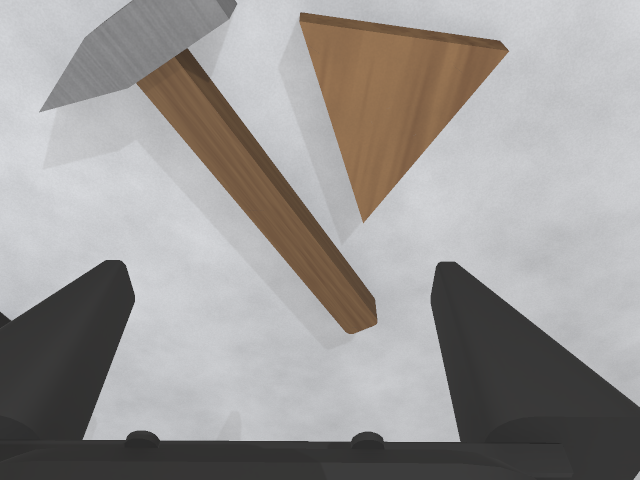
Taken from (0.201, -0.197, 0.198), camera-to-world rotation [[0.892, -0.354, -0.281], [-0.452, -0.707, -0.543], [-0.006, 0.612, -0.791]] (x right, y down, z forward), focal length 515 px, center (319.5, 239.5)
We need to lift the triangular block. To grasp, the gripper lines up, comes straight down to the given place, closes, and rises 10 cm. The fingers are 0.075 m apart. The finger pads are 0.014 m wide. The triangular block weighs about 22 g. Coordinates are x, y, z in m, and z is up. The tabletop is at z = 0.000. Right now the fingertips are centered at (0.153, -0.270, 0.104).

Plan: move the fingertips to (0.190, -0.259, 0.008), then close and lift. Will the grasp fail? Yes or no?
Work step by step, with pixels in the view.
Open fingertips: (269, 49) and (476, 50)
Their height above the table: 0.008 m
Way in: a finger hits the triangular block at (478, 69).
Answer: Yes
